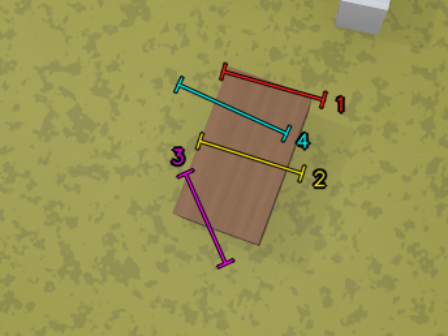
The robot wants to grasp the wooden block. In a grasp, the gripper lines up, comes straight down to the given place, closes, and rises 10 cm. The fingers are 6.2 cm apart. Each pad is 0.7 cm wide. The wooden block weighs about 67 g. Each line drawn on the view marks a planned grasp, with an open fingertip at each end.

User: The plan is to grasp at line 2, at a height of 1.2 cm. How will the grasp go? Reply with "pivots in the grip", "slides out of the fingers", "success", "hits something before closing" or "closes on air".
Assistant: success
